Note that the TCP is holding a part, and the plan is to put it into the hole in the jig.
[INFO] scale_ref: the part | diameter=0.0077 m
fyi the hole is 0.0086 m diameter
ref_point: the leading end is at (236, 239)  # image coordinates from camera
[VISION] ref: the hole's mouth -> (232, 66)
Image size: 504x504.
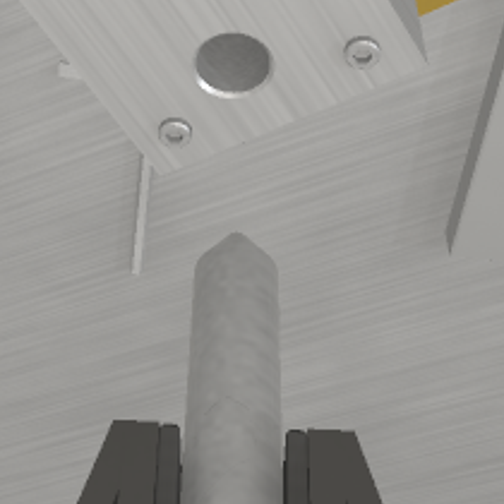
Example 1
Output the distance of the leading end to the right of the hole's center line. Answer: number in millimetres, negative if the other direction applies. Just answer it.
0.9

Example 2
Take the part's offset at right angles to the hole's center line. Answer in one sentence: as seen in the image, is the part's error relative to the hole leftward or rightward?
Its error is rightward.

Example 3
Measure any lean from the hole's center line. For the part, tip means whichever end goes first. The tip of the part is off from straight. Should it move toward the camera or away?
toward

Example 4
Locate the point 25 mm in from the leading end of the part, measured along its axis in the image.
(232, 462)

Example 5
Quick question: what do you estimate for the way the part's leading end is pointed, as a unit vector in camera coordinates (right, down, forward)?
[0.07, -0.51, 0.85]

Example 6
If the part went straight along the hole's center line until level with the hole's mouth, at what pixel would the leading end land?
(240, 66)
